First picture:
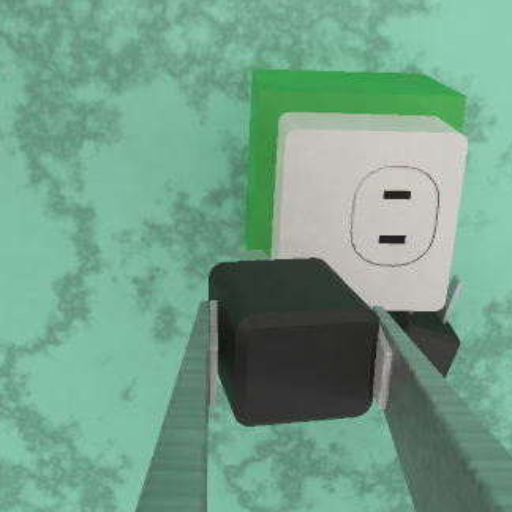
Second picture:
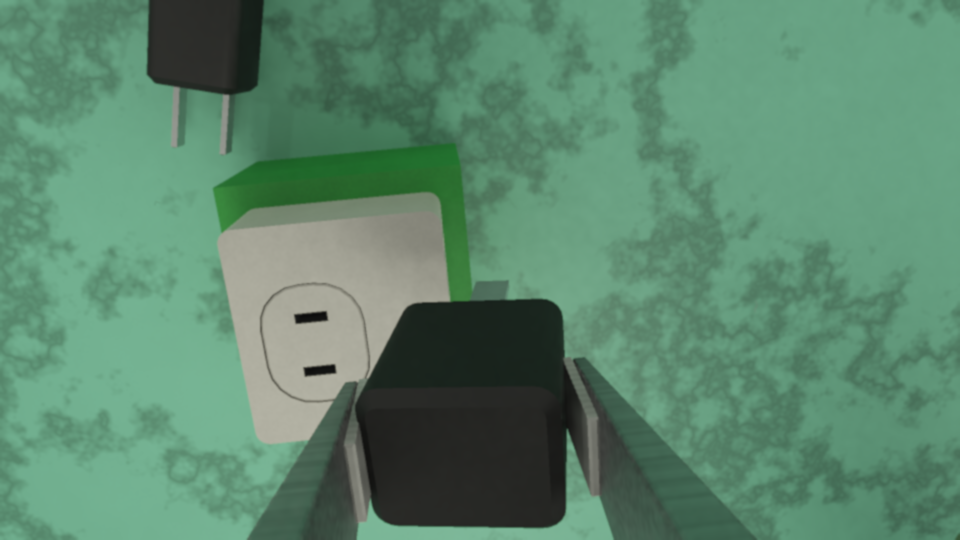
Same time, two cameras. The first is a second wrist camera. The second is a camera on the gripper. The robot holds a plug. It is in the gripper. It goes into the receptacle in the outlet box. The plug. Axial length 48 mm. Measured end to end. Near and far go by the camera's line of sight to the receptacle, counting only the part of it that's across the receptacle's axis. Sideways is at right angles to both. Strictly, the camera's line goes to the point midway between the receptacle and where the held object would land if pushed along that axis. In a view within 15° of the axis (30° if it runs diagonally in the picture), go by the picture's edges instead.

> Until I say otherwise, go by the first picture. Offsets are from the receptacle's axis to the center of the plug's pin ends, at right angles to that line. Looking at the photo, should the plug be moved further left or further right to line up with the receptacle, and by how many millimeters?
Further right, 40.0 mm

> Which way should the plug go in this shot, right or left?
It should go right.

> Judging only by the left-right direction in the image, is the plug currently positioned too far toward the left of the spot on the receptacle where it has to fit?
Yes

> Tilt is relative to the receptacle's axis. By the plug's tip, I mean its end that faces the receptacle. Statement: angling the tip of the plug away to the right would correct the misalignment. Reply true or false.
true

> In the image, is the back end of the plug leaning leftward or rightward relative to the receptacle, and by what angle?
Rightward, 11°

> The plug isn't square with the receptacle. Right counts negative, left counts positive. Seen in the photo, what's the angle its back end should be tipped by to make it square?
11°
